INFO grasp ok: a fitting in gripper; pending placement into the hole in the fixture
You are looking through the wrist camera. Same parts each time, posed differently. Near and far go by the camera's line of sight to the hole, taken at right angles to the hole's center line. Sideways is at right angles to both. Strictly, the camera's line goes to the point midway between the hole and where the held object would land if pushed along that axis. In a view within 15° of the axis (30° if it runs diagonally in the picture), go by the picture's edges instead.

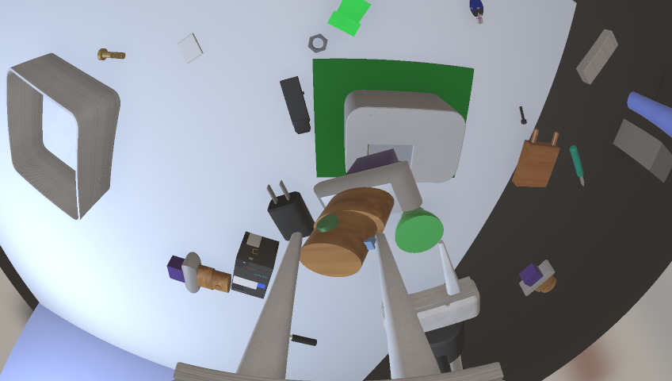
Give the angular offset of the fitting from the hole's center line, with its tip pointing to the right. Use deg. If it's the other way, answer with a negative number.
22.2
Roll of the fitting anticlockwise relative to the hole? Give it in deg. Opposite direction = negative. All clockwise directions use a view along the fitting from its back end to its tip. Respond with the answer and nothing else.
27.4
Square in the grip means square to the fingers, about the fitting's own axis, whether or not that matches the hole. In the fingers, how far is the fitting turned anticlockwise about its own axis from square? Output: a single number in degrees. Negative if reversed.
28.1
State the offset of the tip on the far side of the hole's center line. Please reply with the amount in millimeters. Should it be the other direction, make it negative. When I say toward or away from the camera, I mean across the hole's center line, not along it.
-3.2
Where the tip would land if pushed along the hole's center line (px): [379, 159]
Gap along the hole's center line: 8.0 mm

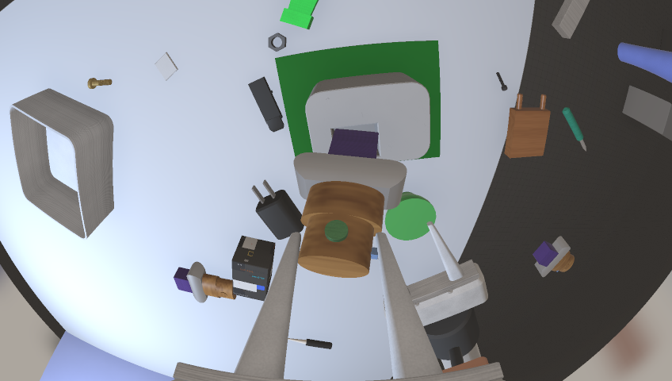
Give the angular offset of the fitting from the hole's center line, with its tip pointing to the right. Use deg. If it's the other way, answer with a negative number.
12.3
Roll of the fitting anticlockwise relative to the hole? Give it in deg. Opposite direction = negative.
-7.7
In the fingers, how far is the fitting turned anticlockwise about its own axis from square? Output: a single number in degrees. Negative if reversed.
1.6
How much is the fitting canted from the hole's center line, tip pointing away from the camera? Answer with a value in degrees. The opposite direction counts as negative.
-17.2
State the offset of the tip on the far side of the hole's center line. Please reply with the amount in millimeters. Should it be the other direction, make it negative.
-5.1
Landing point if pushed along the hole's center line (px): [355, 135]
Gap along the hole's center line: 11.9 mm

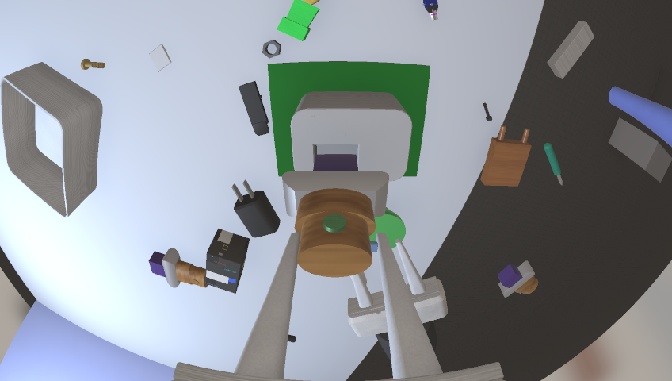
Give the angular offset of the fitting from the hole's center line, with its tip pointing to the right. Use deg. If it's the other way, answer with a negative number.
0.0
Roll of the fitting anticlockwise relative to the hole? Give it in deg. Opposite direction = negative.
0.0
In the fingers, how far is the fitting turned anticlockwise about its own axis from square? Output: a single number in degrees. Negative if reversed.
0.0
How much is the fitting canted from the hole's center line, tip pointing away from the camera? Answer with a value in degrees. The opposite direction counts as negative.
0.0
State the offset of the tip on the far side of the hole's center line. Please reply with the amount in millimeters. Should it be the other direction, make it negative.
0.0
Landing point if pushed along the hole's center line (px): [336, 160]
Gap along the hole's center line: 9.2 mm

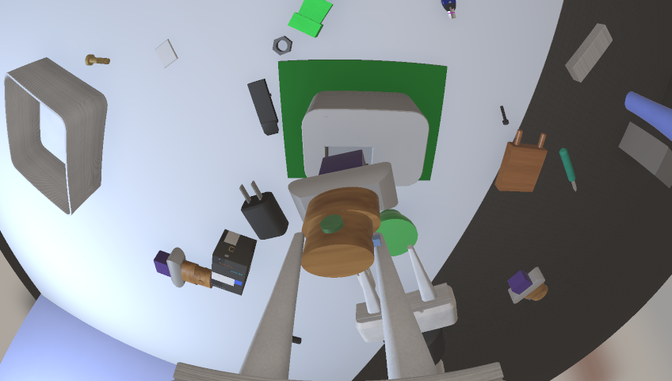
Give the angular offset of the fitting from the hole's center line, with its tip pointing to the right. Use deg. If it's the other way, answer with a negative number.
2.1
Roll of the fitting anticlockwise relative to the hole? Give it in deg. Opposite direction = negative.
15.3
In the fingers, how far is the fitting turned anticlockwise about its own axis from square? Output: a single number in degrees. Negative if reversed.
15.4
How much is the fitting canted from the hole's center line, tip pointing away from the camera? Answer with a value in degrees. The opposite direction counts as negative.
-0.4
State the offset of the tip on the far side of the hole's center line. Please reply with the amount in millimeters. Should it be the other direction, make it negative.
1.2
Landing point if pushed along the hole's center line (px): [346, 165]
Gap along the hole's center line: 0.6 mm

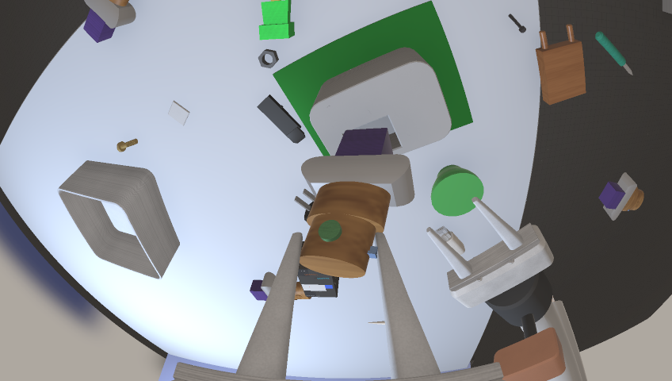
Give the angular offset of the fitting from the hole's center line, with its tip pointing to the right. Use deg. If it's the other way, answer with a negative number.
12.8
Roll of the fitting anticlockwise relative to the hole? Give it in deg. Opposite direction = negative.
-12.2
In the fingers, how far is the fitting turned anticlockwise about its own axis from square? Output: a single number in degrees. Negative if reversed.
17.7
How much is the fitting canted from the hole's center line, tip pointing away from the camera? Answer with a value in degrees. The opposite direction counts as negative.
-12.6
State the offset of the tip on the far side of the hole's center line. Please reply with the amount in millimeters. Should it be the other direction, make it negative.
-2.5
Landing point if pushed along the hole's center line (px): [369, 136]
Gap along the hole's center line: 4.9 mm

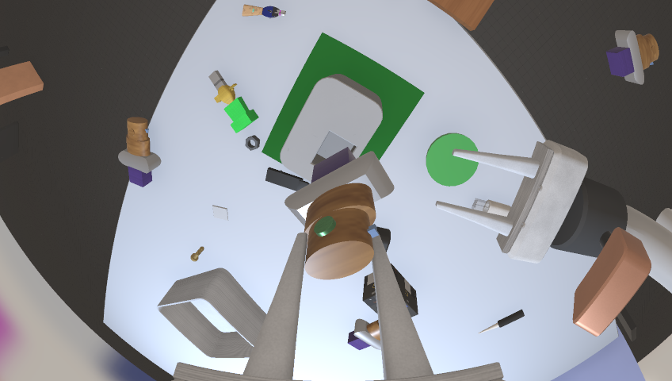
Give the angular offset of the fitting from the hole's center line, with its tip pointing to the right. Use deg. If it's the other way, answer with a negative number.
-9.3
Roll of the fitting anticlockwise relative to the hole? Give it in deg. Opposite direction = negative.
-29.2
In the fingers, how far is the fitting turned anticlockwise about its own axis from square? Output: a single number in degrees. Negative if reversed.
31.8
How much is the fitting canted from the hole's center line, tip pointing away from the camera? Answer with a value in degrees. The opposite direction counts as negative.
-3.4
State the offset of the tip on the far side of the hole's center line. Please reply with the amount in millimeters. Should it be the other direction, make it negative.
-4.2
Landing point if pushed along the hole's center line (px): [343, 153]
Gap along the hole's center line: 26.8 mm

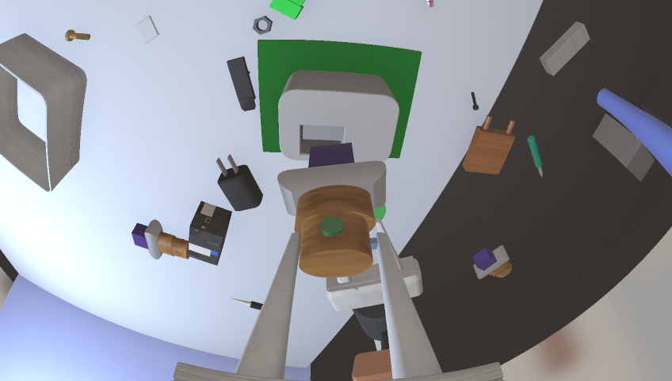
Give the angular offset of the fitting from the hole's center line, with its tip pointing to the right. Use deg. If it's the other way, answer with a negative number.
0.0
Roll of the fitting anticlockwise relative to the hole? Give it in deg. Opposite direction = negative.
10.4
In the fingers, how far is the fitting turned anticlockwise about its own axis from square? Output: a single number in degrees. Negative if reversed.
5.9
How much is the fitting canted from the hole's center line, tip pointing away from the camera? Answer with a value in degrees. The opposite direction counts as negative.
0.0
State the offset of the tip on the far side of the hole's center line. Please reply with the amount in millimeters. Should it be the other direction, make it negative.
1.5
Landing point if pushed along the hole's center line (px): [332, 143]
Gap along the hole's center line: 17.7 mm

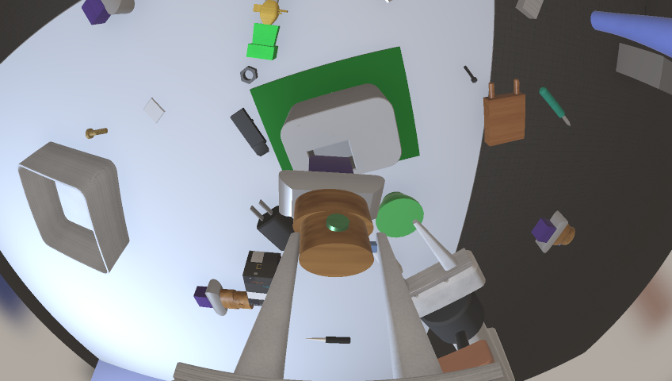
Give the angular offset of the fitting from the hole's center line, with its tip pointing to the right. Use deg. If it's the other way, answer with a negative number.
-2.2
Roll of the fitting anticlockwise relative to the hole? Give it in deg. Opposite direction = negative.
-21.6
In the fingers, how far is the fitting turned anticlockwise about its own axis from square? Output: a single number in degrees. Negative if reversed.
-6.0
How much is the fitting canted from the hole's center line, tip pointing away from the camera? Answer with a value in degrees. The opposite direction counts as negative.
0.6
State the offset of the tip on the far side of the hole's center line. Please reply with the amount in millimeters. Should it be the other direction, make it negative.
-2.6
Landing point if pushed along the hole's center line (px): [328, 157]
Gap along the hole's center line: 17.4 mm
